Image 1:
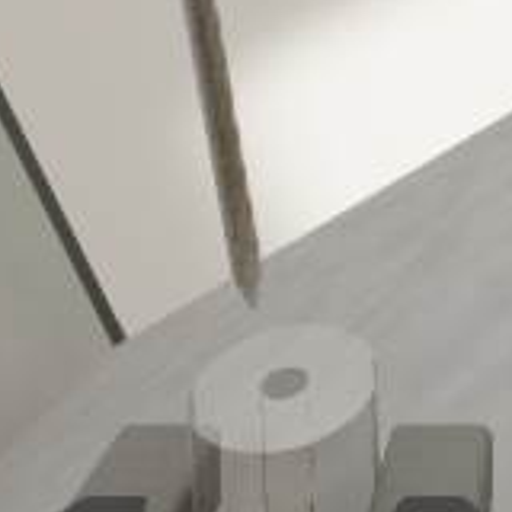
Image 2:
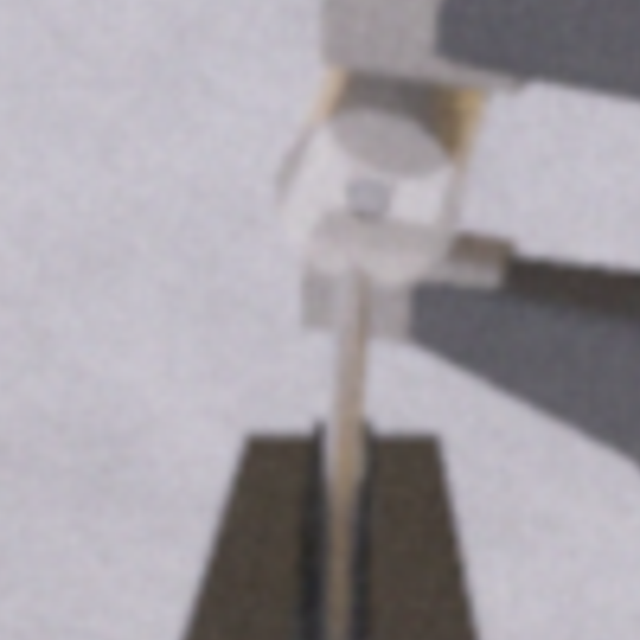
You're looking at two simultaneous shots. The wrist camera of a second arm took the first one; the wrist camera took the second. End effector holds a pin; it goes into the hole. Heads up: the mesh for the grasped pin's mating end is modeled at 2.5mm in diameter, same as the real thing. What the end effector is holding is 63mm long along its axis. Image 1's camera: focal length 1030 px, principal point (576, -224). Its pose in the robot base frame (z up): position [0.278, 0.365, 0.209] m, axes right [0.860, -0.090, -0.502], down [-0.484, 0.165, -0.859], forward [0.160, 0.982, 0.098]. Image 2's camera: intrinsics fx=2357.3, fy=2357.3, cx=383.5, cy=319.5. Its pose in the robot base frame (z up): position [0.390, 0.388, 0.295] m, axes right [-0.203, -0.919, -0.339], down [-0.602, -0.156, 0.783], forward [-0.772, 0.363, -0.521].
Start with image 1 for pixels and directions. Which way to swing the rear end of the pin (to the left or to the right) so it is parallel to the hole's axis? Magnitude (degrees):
Right, 6°
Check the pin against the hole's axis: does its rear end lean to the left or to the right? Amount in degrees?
Left, 6°
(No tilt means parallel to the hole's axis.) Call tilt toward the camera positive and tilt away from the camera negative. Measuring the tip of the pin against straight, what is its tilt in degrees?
-5°
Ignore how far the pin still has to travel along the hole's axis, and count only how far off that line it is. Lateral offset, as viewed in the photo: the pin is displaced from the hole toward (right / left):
Left
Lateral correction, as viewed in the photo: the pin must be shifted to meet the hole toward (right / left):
Right
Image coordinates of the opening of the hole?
(284, 383)
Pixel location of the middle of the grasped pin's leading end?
(254, 309)
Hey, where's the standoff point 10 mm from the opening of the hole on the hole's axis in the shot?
(281, 273)
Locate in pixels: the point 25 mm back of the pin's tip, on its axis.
(206, 40)
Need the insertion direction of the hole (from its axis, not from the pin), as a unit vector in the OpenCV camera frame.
[0.00, 0.99, 0.11]
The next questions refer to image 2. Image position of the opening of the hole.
(367, 199)
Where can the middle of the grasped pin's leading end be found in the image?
(355, 257)
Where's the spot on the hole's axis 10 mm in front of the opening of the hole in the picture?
(351, 247)
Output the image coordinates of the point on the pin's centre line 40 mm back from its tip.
(340, 550)
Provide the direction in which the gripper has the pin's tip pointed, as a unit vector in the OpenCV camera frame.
[0.01, -0.51, 0.86]
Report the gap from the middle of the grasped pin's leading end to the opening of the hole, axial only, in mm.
6.7 mm
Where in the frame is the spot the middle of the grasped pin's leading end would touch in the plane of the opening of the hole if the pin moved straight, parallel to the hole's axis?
(366, 225)
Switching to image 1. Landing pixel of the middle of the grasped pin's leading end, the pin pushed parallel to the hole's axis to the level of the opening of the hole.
(257, 383)
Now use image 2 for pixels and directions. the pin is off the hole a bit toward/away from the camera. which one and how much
away, 2.3 mm
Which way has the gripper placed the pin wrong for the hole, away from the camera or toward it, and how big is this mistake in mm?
Away from the camera, 2.3 mm.
